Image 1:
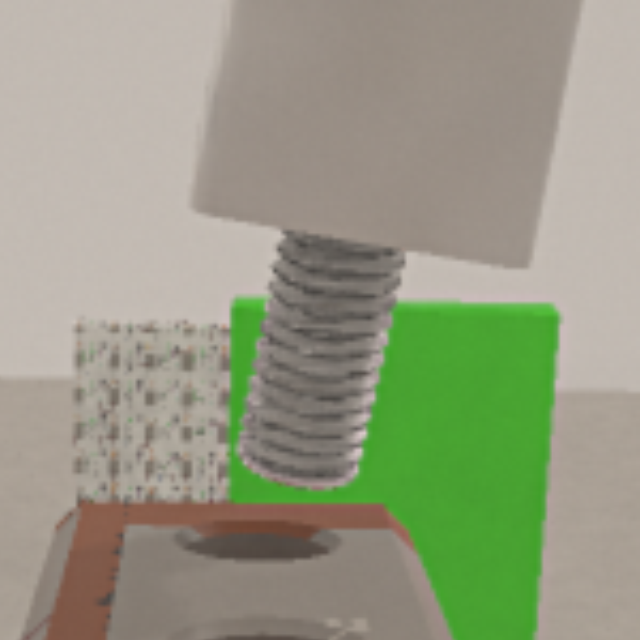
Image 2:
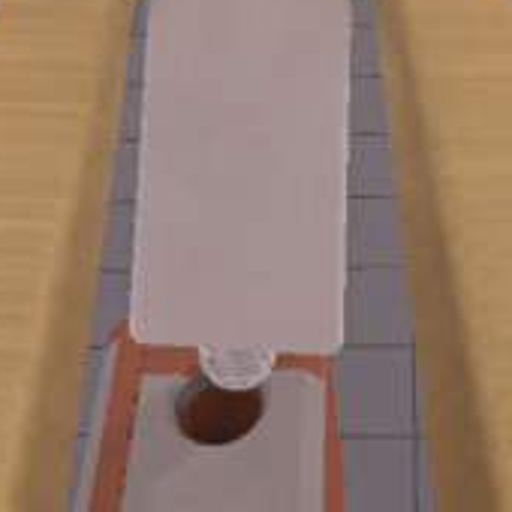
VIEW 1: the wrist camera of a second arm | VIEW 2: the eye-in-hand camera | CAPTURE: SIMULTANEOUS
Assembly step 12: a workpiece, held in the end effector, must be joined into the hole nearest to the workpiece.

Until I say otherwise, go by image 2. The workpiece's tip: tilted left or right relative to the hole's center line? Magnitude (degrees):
Left, 6 deg
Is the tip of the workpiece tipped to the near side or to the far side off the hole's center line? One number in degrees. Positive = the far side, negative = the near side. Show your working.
If it were straight, the workpiece would be seen about 43° from end-on
It's seen about 29° from end-on
Its back end leans 43 - 29 = 14° to the near side, so its tip points to the far side
Answer: 14
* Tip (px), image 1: (296, 463)
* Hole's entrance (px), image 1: (257, 539)
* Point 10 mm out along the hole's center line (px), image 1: (260, 414)
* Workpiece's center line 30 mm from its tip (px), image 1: (375, 89)
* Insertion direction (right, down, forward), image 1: [-0.02, 0.97, 0.25]
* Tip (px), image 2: (237, 353)
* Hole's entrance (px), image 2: (218, 399)
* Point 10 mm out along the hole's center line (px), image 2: (208, 339)
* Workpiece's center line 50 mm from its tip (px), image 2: (247, 96)
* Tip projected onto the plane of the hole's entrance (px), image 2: (242, 387)
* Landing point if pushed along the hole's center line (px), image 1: (294, 535)
